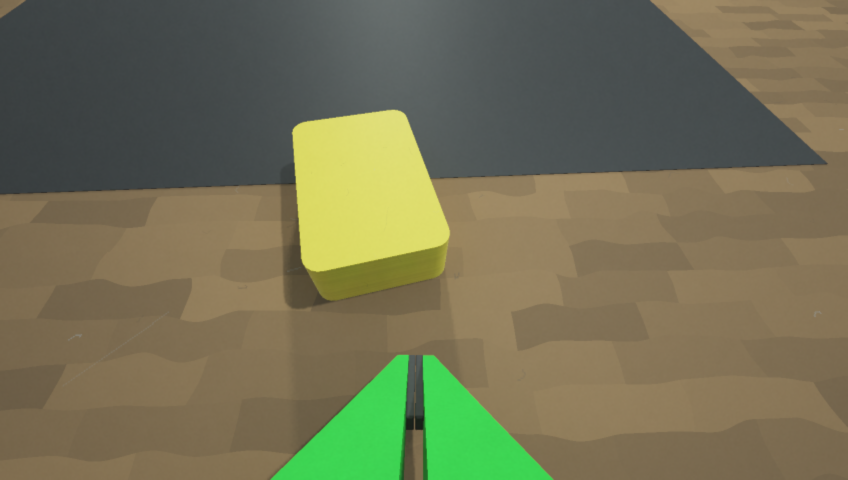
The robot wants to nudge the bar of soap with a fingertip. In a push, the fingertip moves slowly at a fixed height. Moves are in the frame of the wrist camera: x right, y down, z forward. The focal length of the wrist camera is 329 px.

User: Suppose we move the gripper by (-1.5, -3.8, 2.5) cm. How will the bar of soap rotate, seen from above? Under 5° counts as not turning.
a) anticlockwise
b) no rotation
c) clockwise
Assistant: b
